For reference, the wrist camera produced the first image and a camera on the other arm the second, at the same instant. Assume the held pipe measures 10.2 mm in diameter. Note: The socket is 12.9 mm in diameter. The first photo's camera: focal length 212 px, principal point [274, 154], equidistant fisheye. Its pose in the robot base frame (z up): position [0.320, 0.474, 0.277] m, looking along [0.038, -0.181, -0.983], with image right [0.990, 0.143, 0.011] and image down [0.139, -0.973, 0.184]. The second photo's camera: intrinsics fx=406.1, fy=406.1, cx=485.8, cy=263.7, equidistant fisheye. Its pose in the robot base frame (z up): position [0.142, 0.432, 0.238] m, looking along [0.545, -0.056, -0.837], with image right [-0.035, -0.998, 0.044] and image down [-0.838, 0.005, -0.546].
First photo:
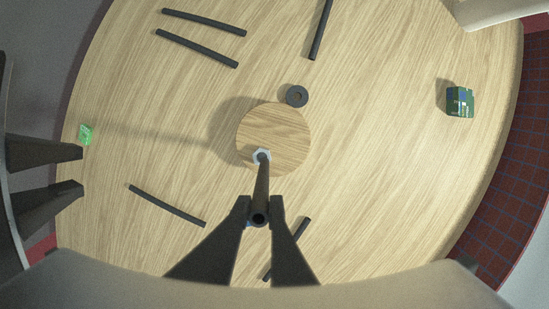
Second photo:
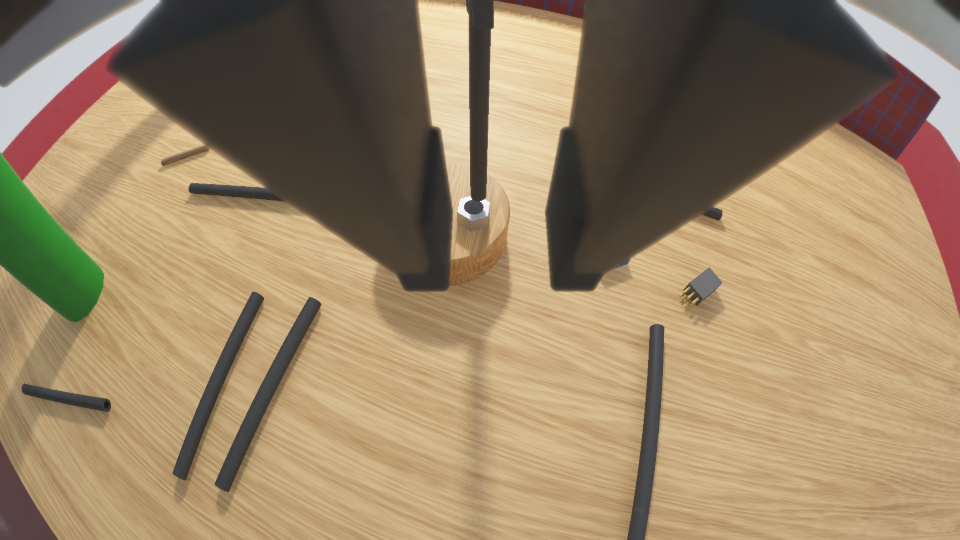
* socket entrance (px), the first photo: [261, 157]
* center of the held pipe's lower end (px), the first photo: [264, 161]
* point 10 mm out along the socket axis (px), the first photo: [261, 159]
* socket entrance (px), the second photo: [473, 207]
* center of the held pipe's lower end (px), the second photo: [478, 195]
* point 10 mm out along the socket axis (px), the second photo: [474, 196]
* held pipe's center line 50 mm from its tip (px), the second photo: [478, 133]
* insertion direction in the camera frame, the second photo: [-0.04, 0.55, 0.84]
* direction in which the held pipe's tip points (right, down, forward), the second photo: [-0.02, 0.55, 0.83]
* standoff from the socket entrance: 6 mm
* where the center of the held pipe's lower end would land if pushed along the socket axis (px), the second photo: [478, 202]
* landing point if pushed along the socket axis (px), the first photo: [264, 160]
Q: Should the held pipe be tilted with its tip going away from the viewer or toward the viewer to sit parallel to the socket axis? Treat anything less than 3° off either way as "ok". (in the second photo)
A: ok
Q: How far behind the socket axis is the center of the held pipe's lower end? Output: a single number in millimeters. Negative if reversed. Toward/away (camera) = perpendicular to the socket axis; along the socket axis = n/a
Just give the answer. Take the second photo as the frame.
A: 4
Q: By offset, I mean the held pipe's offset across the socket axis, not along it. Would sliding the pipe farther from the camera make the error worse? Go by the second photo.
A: Yes
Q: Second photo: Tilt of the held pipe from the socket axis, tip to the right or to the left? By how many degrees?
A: right, 1°
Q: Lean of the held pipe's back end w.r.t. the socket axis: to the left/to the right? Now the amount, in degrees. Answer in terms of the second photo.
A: left, 1°
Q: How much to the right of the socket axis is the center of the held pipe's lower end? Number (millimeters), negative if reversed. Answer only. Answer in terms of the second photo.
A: 3
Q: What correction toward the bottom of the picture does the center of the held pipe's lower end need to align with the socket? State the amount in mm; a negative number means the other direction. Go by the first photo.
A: -3
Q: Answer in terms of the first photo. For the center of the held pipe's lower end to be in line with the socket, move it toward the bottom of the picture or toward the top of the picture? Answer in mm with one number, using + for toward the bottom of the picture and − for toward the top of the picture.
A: -3
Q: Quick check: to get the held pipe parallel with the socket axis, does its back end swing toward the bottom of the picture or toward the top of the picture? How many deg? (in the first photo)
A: down, 1°
